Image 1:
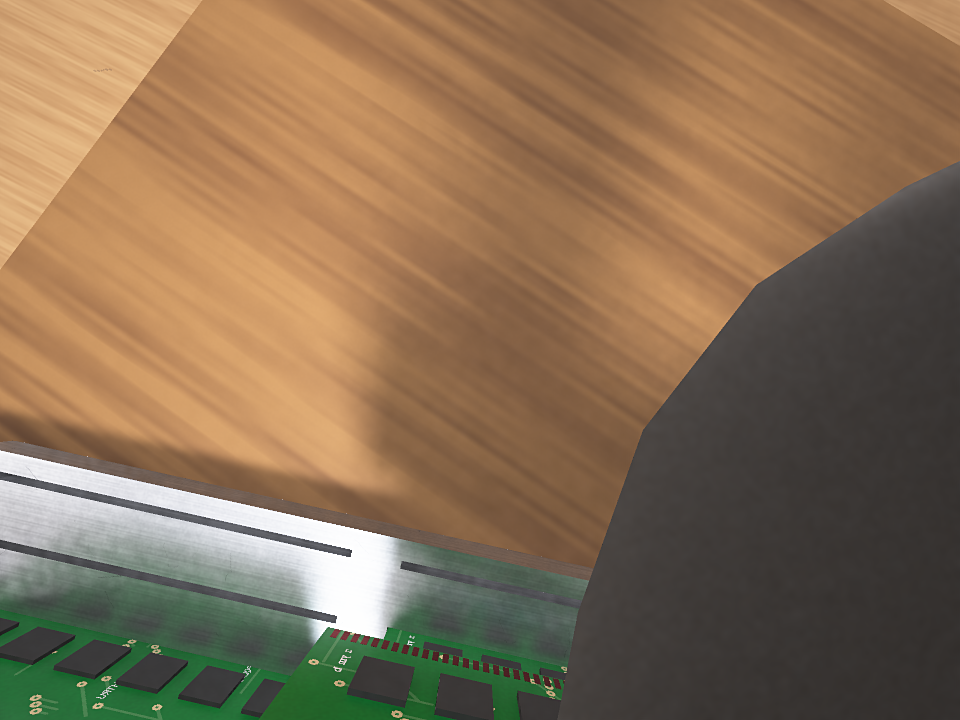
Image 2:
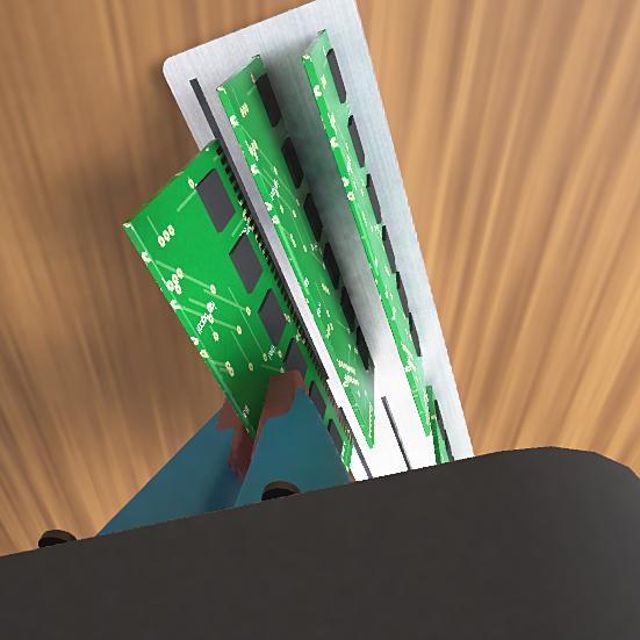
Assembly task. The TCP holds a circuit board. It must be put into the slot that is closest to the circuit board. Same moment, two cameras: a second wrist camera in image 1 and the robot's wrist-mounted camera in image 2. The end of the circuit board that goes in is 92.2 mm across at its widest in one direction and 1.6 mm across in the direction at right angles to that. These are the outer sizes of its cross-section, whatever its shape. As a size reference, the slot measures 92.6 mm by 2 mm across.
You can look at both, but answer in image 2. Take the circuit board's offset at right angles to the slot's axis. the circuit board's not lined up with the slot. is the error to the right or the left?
to the right
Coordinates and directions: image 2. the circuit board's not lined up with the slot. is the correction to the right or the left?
to the left
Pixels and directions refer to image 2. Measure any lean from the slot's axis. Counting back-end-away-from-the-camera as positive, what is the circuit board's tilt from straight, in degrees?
3 degrees
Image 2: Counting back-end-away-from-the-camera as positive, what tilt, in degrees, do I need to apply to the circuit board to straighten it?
-3 degrees
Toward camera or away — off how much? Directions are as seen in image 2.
4.0 mm away from the camera.
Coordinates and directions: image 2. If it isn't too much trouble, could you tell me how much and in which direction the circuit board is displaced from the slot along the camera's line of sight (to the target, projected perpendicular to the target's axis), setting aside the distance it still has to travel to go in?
4.0 mm away from the camera
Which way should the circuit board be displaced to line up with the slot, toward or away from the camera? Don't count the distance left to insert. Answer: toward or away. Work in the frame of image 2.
toward
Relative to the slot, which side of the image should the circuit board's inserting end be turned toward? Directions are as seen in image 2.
Left
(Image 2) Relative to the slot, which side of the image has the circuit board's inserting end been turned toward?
Right
